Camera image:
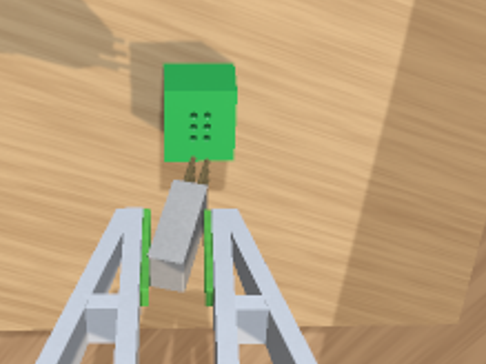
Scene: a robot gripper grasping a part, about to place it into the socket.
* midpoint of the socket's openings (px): [200, 127]
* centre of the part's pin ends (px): [200, 169]
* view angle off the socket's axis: 35°
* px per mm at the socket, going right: 5.3
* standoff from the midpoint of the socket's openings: 12.0 mm
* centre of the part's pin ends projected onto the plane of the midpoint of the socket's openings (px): [197, 130]
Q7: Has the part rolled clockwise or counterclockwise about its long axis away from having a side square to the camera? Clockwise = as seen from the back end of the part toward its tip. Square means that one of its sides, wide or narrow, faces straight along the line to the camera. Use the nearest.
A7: counterclockwise
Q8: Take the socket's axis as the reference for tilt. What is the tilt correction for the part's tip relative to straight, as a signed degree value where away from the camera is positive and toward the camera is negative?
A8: +10°
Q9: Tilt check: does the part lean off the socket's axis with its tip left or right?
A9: right
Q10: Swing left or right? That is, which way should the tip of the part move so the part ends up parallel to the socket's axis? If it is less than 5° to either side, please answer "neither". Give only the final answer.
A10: left
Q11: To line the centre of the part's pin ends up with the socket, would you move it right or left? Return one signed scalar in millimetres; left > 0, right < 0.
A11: -0.5
